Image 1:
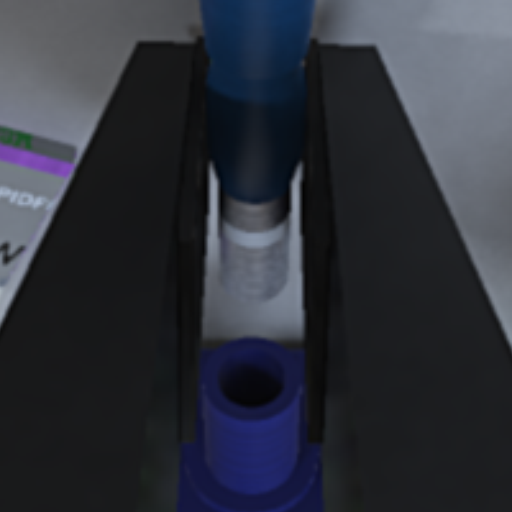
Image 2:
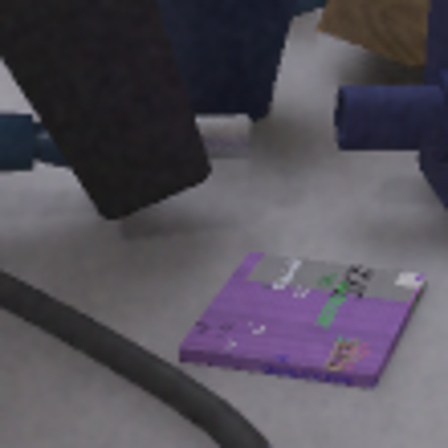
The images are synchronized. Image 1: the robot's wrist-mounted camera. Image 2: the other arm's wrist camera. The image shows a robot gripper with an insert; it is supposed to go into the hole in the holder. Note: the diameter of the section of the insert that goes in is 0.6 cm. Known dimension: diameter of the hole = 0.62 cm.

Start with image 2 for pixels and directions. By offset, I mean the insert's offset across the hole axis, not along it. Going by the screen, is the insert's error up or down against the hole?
The error is down on the screen.
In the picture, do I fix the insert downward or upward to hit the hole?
Fix it upward in the picture.
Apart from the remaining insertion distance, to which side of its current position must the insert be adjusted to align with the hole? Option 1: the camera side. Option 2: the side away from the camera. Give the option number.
1
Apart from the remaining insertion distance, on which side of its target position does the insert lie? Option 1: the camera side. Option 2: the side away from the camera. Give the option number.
2
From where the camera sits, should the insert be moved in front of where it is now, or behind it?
in front
